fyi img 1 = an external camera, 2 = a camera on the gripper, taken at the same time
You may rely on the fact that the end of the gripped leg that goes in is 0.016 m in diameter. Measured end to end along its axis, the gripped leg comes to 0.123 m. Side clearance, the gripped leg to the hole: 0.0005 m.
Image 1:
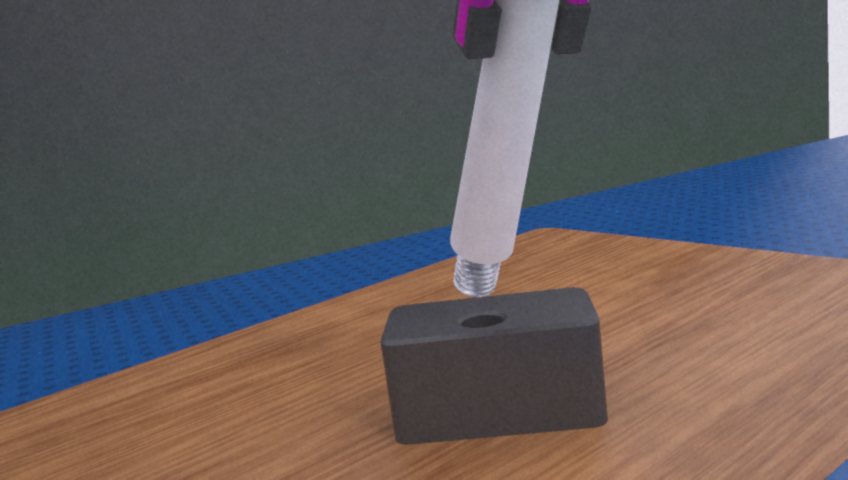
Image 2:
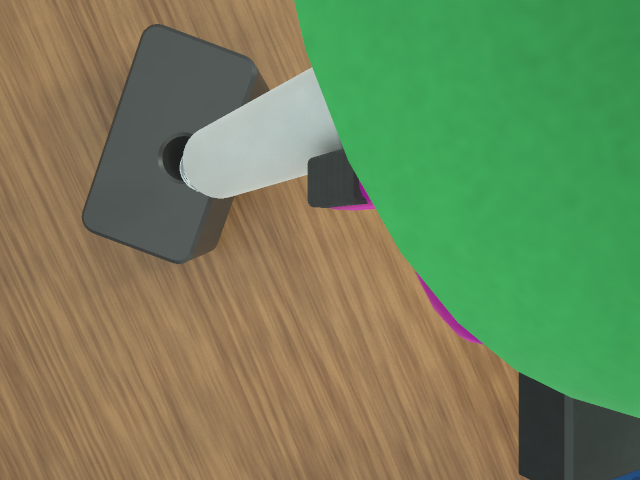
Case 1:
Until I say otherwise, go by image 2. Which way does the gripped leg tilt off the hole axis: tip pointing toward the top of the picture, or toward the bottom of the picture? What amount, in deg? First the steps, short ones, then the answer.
Tip at (201, 169)
50 mm back along its center line: (254, 147)
If it were straight, that would be at (151, 158)
The difference has a component of 13.1 px toward the top of the picture
At about 3.98 px/mm, that's 13.1 / 3.98 = 3.3 mm
Its back end leans asin(3.3 / 50) = 4° that way, so its tip points toward the bottom of the picture
Answer: down, 4°

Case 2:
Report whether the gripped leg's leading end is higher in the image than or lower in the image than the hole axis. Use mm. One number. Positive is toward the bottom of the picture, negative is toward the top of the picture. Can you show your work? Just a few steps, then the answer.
Tip at (201, 169), hole at (183, 158)
Gap along the axis ≈ 18.3 mm
Pushed straight in, it lands at (213, 171)
Its miss has a component of 13.7 px toward the bottom of the picture
Scale that way ≈ 2.67 px/mm
Offset = 13.7 / 2.67 = 5.1 mm
Answer: 5.1
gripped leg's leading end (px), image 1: (474, 283)
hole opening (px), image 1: (481, 319)
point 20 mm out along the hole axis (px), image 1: (476, 269)
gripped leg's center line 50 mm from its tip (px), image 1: (494, 173)
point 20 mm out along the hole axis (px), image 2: (166, 153)
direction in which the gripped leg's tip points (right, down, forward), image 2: [-0.48, 0.00, 0.88]
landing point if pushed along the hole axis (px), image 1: (480, 330)
